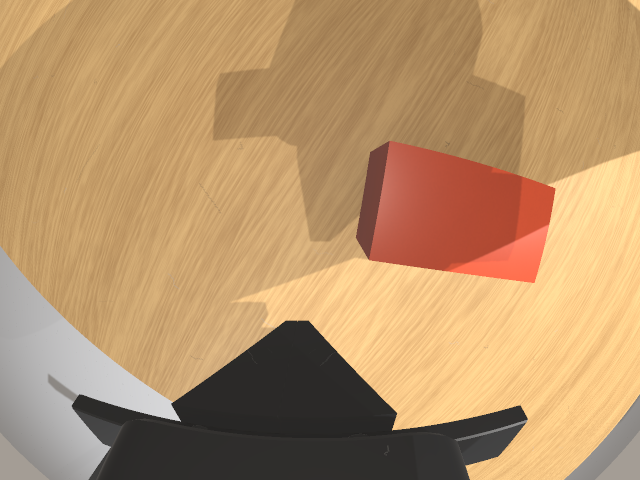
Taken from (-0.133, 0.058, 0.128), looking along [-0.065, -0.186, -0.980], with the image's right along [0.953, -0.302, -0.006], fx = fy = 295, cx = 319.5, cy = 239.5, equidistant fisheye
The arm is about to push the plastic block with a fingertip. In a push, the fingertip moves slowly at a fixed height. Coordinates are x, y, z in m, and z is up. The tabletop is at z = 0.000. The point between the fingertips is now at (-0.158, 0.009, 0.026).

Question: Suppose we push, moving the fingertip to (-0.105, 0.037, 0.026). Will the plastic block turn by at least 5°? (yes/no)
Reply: yes

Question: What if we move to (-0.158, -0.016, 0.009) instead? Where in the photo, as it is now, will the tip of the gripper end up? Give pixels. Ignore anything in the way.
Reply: (317, 353)

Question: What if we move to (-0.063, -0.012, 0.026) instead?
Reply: (520, 294)
